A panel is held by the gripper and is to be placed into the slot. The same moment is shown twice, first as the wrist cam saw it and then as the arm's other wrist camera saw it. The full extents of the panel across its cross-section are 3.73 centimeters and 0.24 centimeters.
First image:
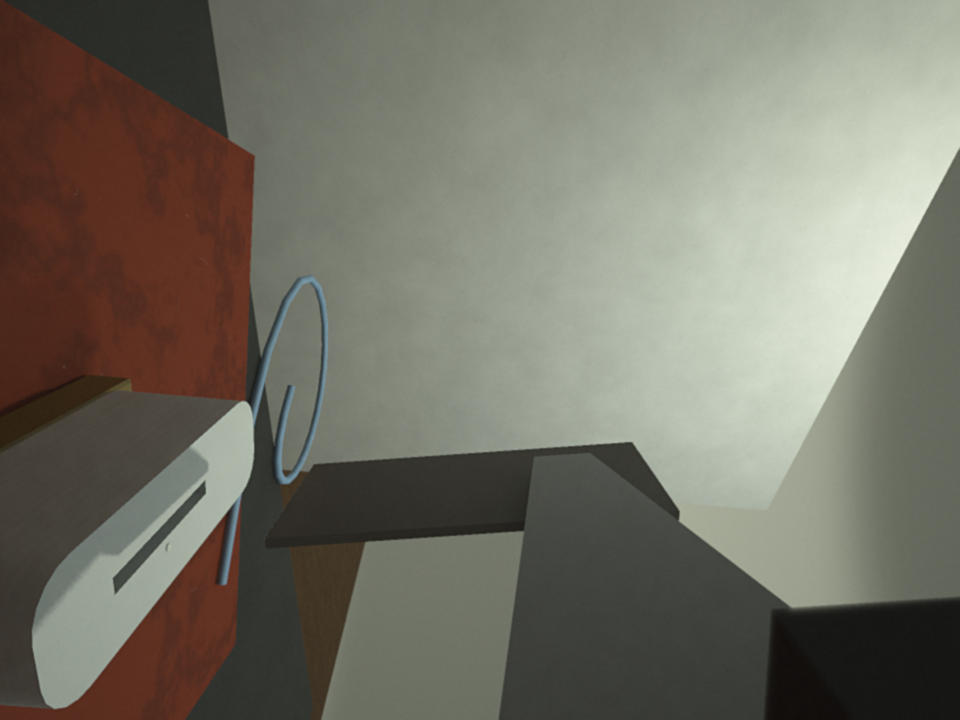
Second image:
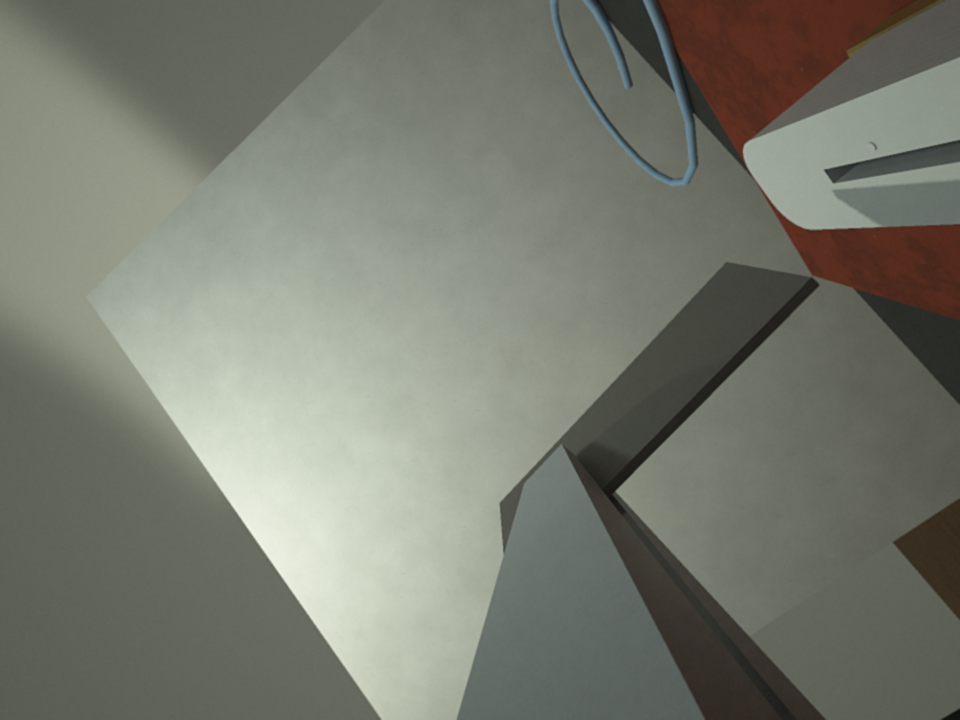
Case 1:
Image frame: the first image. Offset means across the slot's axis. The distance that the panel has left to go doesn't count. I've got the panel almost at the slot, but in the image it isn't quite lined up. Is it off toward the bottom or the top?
top
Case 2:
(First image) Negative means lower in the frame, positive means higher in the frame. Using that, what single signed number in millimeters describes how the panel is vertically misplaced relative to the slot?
+9 mm
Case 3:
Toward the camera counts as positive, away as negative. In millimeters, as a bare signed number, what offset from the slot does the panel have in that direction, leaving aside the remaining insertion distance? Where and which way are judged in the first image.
-4
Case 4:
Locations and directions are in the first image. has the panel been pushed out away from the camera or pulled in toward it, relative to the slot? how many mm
pushed out away from the camera, 4 mm
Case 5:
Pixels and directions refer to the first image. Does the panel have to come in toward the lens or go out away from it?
in
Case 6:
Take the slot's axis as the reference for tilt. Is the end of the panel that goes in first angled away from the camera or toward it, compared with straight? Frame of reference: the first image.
away
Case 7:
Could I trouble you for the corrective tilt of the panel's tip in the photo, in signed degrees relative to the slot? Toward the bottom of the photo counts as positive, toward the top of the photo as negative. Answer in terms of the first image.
-8°
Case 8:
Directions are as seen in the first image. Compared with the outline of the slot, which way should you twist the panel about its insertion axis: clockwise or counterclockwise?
Twist it counterclockwise.
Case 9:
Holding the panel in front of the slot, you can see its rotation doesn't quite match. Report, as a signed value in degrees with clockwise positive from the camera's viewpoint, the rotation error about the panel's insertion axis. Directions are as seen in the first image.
+3 degrees
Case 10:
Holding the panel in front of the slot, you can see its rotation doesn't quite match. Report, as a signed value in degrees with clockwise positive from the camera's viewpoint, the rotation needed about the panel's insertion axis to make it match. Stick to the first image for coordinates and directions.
-3 degrees
